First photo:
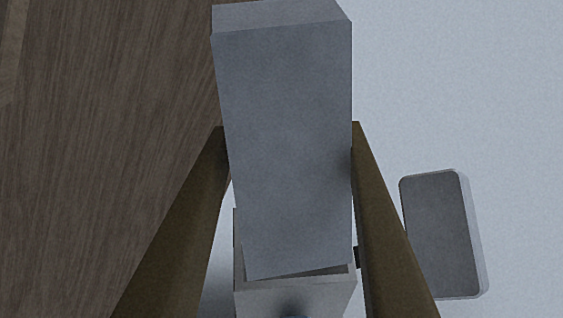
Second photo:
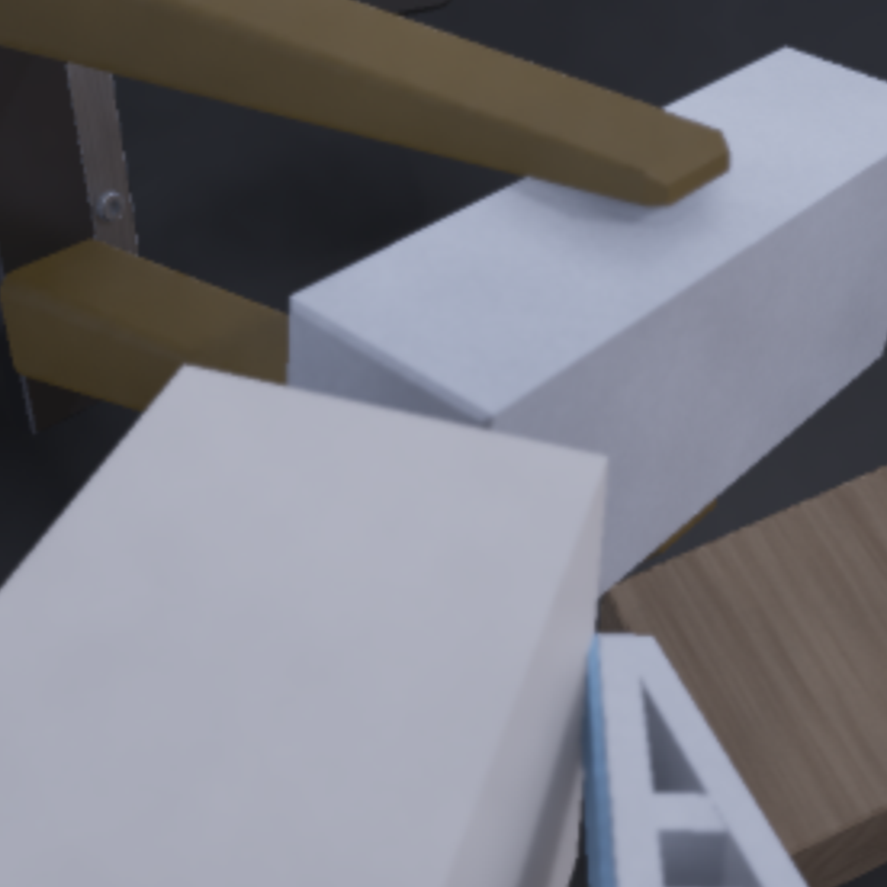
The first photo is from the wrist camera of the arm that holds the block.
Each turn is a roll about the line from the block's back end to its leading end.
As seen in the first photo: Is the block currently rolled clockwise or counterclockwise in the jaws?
counterclockwise
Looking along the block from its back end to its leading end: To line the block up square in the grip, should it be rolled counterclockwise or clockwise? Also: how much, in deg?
10° clockwise
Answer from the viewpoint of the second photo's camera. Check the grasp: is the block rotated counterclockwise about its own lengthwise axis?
no
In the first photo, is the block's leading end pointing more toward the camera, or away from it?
away
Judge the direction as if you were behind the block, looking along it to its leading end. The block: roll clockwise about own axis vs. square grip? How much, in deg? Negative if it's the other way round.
-10
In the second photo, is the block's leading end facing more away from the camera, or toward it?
toward
